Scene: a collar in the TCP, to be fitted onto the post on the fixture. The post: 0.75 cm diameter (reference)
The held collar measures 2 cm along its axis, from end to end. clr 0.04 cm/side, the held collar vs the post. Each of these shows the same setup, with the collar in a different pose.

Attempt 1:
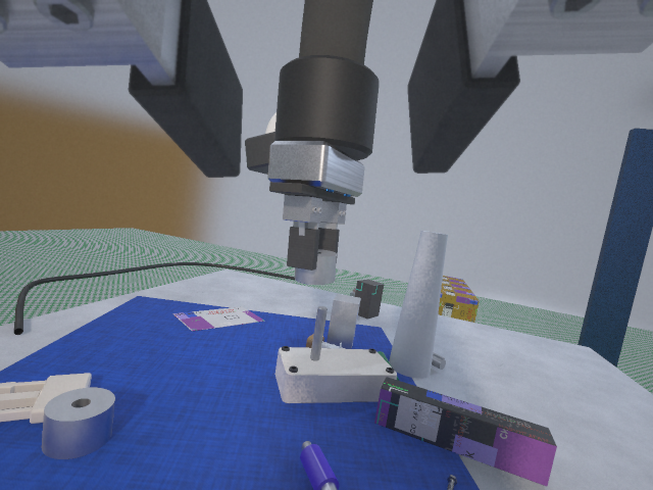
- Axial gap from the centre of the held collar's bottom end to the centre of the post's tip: 21.4 mm

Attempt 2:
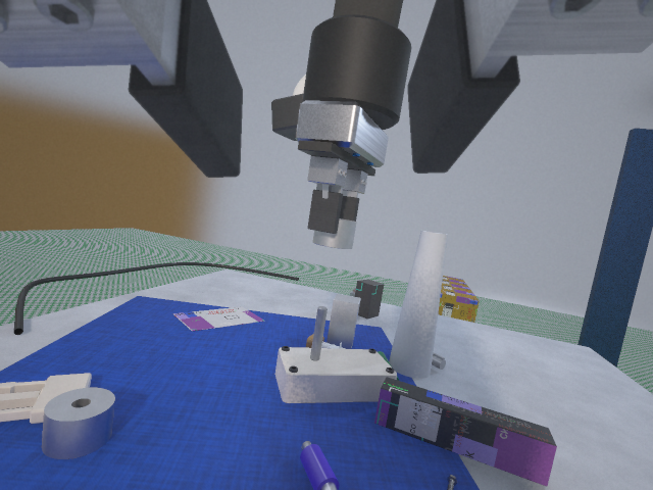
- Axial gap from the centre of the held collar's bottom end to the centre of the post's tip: 48.4 mm

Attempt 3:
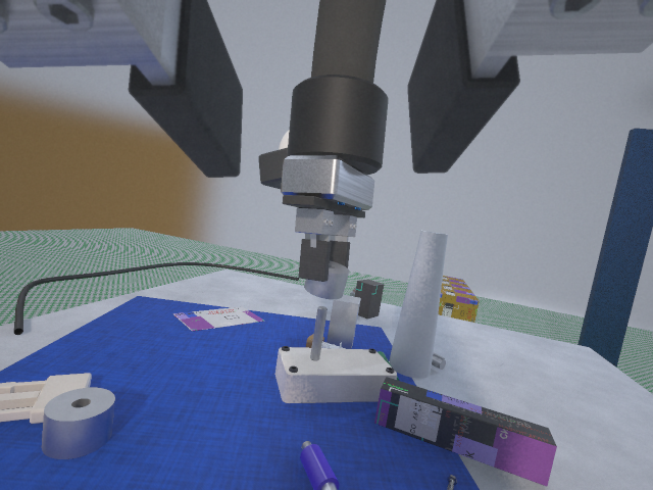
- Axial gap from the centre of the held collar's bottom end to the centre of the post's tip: 12.9 mm

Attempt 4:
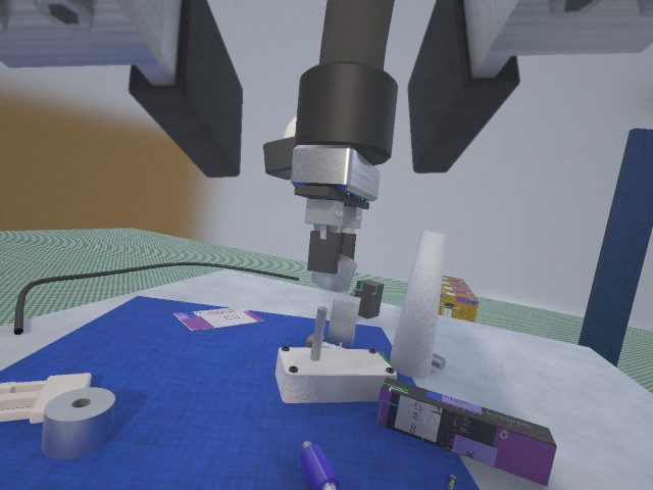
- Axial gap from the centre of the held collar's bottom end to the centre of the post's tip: 20.2 mm

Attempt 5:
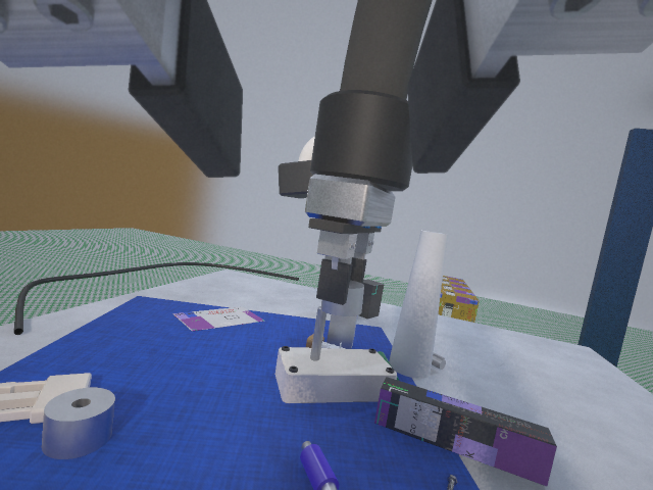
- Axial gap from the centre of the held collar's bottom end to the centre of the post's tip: 2.4 mm

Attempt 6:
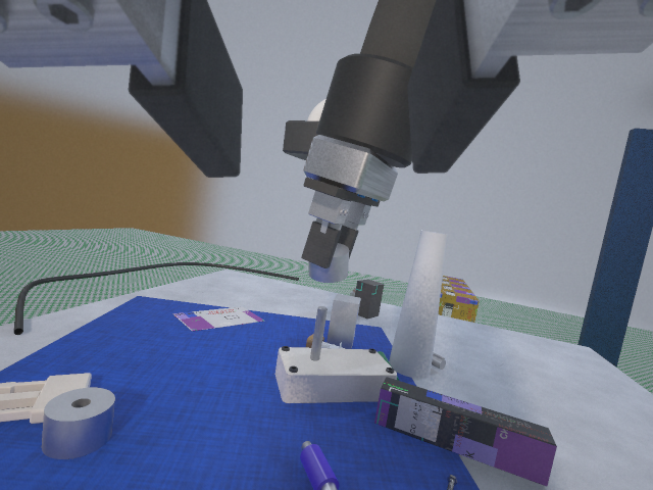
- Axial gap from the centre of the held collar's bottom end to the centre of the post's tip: 26.0 mm

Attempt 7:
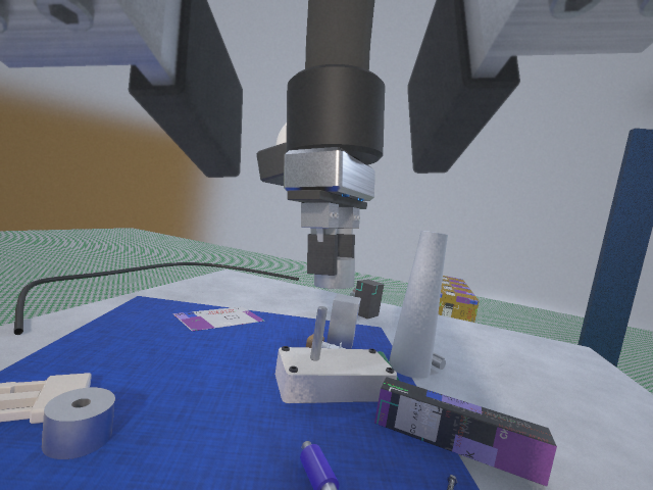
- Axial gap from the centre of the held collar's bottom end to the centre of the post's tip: 19.2 mm

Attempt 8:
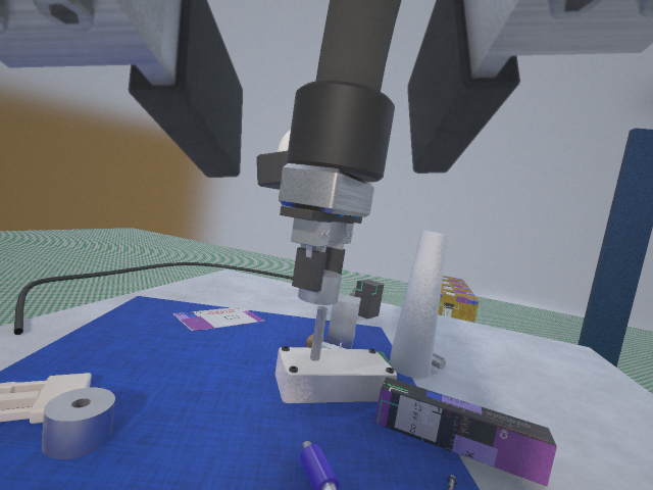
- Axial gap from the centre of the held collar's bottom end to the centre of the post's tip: 6.9 mm
